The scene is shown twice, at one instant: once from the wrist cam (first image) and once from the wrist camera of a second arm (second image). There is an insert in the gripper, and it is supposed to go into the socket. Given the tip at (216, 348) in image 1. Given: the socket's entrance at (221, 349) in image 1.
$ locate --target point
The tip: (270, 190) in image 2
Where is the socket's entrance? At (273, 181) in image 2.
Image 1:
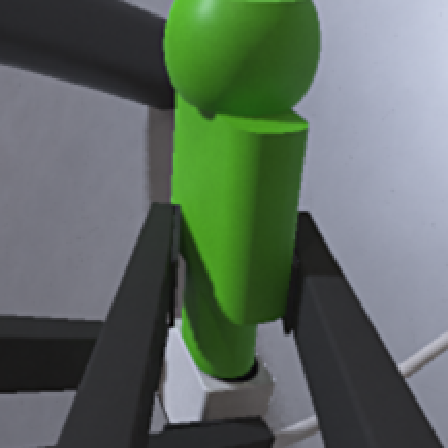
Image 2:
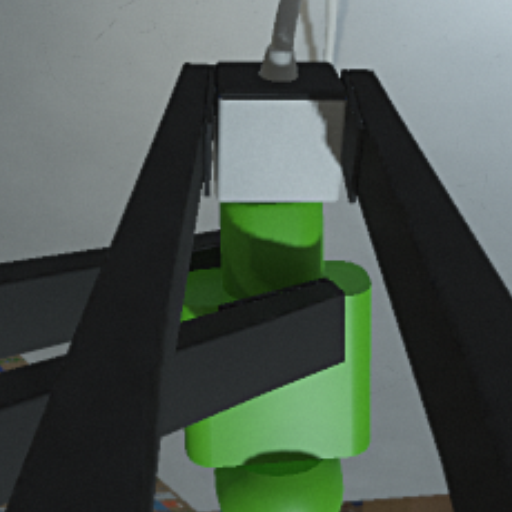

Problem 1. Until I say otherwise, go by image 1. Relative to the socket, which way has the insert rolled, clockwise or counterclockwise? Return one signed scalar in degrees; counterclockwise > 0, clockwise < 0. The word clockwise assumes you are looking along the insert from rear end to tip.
-2
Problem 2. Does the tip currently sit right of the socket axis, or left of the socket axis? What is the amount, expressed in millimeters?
Left, 1.3 mm
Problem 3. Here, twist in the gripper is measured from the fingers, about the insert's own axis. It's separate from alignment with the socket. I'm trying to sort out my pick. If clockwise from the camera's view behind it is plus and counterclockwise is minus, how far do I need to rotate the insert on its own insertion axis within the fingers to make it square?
18°
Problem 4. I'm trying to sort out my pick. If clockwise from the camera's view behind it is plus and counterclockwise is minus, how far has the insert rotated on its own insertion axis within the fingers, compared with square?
-18°
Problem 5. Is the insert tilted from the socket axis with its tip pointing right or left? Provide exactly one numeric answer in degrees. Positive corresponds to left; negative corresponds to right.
-7
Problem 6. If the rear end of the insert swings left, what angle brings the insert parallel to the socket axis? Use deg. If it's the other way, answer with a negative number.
-7
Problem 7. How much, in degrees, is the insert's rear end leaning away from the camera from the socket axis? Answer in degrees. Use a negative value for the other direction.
0
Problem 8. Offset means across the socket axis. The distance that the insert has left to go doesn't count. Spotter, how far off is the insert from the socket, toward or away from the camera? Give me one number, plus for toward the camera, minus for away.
+1.6 mm
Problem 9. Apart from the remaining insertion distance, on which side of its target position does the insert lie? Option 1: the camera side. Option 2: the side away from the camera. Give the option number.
1
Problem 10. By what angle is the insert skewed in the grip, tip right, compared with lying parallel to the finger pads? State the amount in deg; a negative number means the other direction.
0
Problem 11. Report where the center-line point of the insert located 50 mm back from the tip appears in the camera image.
(231, 160)
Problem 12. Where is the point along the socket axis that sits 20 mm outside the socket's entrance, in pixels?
(237, 282)
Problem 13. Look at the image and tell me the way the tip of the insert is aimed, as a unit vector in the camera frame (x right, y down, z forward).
[-0.03, 0.92, 0.39]
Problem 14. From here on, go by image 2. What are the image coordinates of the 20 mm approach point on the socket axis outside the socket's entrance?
(269, 257)
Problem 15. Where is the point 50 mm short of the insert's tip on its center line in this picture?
(275, 385)
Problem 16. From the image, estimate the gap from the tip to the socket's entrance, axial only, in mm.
1.2 mm
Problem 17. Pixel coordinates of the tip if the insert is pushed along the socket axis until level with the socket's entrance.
(270, 185)
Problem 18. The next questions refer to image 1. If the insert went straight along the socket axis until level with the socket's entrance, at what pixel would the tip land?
(215, 352)
